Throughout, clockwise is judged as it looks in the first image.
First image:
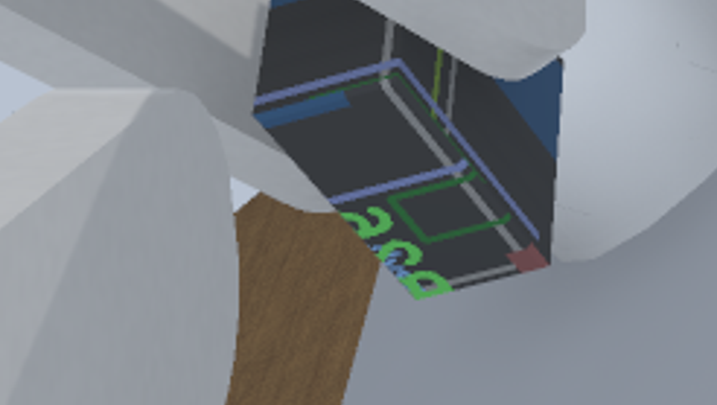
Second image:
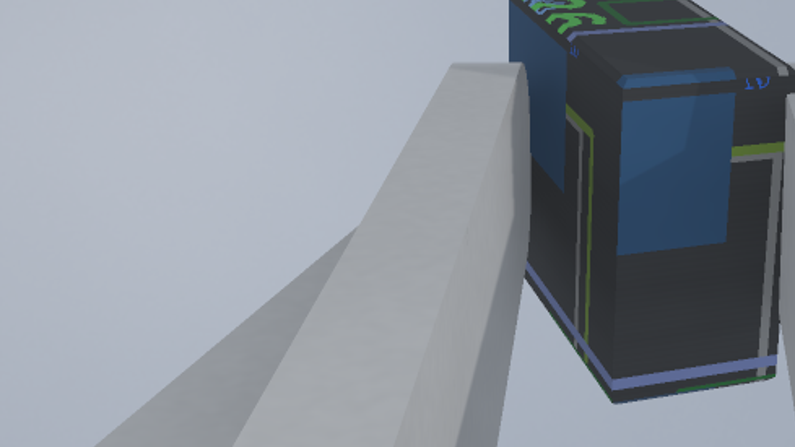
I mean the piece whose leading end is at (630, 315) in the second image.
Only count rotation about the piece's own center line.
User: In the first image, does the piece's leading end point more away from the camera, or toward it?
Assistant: Toward
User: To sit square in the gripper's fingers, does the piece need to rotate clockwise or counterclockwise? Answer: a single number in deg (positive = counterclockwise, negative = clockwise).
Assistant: 21
